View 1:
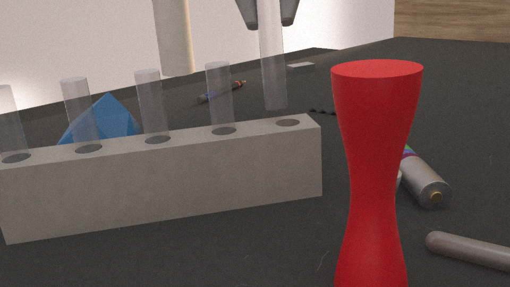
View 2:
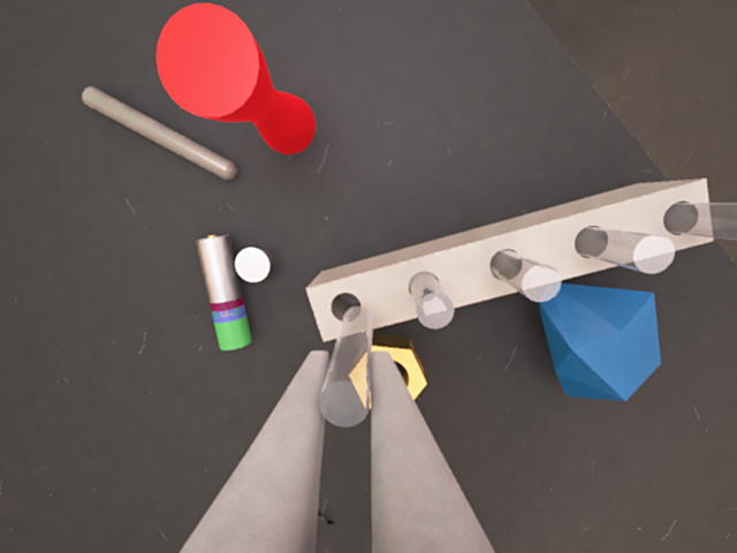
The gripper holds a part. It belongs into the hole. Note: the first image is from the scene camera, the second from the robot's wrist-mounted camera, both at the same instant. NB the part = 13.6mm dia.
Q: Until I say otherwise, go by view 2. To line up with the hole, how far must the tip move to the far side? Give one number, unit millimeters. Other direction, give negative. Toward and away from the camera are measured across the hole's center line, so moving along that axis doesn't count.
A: -1.4
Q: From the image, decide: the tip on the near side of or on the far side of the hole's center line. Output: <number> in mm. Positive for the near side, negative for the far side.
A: -1.4
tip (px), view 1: x=276, y=107
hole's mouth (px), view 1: x=287, y=122
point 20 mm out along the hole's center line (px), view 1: x=286, y=90
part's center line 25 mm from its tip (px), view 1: x=273, y=66
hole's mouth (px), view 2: x=345, y=307
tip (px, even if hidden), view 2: x=358, y=319
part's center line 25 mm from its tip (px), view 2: x=354, y=339
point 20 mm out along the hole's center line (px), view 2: x=341, y=320
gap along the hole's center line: 8.5 mm
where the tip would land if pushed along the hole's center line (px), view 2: x=359, y=314
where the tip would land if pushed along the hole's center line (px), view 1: x=277, y=121
